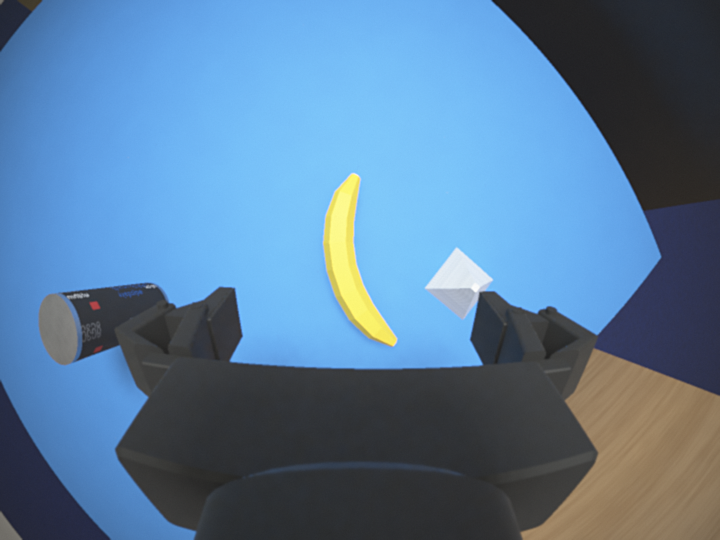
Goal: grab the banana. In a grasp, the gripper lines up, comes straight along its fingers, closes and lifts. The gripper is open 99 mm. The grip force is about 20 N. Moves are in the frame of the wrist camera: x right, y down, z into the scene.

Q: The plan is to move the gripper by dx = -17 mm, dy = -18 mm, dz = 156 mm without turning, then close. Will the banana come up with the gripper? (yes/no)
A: yes

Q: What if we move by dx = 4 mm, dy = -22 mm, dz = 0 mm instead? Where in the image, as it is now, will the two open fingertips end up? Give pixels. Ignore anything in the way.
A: (247, 259) and (484, 264)

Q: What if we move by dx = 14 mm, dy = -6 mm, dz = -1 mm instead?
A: (270, 299) and (505, 301)

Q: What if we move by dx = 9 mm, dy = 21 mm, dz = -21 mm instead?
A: (244, 378) and (510, 377)

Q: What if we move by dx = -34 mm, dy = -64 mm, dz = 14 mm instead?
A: (191, 177) and (391, 172)
